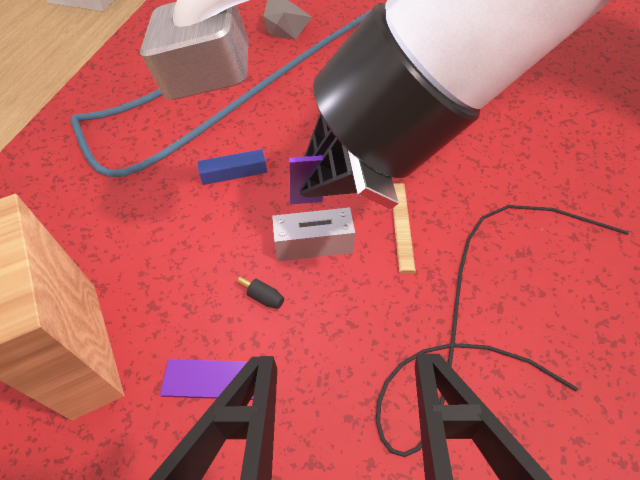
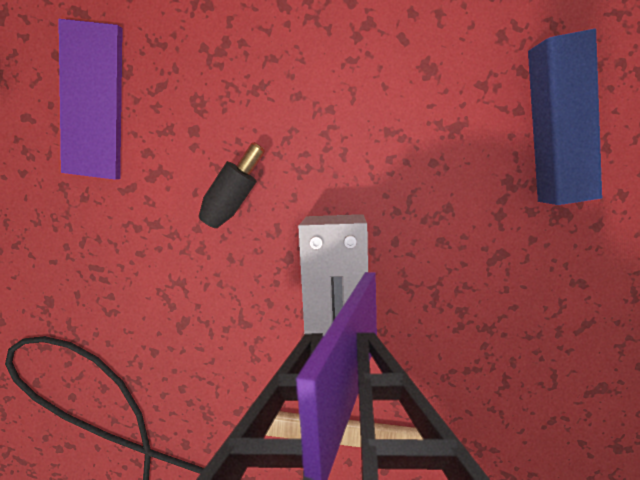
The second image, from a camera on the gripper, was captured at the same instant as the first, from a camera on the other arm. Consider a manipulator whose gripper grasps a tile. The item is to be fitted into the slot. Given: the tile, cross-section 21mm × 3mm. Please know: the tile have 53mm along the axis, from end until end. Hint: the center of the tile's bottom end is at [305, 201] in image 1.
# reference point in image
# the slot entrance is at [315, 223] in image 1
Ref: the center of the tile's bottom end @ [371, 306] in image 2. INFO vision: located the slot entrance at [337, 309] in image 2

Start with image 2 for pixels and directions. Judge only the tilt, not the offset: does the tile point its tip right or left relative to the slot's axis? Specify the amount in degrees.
right, 14.6°
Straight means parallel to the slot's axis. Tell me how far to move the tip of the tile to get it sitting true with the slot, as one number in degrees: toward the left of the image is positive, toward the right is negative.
14.6°
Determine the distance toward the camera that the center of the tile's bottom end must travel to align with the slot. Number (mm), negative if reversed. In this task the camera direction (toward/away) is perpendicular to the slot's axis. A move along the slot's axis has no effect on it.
-5
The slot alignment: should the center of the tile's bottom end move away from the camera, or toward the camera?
away
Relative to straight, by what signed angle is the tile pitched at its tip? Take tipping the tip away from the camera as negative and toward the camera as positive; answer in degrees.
+2.3°
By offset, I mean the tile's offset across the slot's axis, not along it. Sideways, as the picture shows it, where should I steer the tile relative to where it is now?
Further left
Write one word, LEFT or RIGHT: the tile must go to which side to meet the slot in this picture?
LEFT
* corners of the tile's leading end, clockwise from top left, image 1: [289, 200], [321, 197], [322, 202], [289, 204]
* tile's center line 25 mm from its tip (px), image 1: [307, 183]
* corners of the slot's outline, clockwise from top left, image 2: [330, 277], [341, 277], [344, 341], [333, 341]
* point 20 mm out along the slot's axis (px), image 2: [336, 337]
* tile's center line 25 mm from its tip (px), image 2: [350, 350]
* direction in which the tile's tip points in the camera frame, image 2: [0.31, -0.23, 0.92]
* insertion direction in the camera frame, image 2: [0.07, -0.18, 0.98]
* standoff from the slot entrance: 11 mm
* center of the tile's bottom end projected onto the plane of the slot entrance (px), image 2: [368, 294]
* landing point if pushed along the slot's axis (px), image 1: [306, 211]
